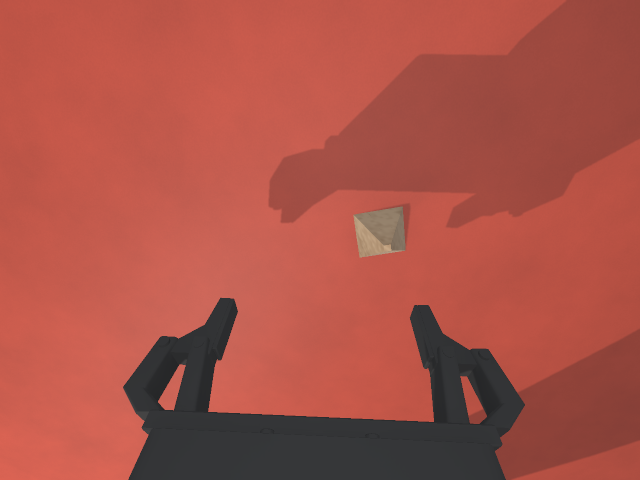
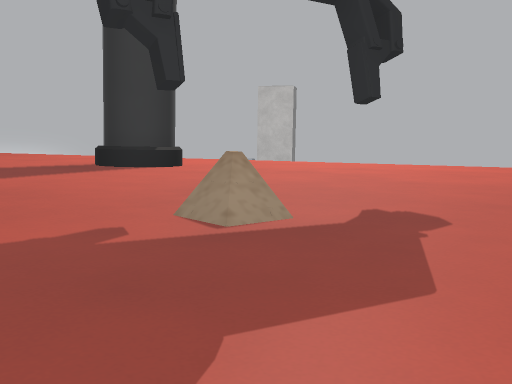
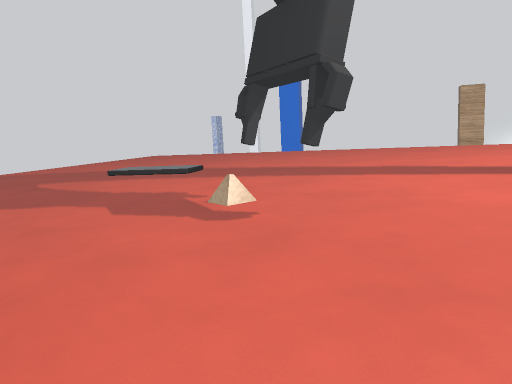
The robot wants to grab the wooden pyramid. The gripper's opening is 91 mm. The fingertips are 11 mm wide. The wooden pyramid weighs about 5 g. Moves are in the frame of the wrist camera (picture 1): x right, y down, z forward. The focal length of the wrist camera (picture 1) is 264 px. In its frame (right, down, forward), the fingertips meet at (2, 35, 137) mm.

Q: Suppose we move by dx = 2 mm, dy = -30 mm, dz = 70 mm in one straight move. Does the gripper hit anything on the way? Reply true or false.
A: true

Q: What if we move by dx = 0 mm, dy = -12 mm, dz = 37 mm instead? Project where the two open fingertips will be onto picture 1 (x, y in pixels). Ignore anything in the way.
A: (254, 272) and (392, 277)

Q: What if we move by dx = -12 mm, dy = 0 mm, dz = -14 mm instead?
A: (200, 312) and (395, 319)
